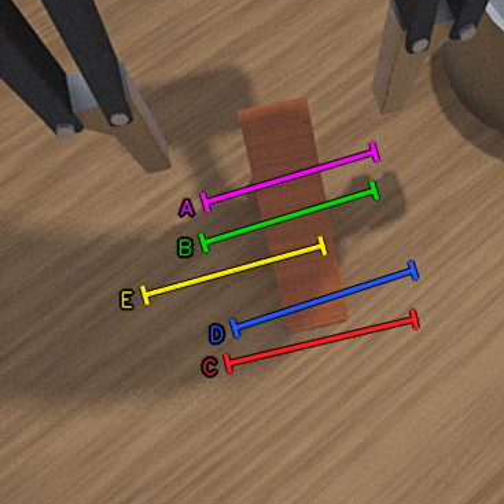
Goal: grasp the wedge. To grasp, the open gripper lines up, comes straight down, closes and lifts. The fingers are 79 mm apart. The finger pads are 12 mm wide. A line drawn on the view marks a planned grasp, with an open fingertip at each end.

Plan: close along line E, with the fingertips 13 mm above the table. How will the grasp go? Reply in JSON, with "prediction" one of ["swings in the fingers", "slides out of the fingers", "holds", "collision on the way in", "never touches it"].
{"prediction": "collision on the way in"}
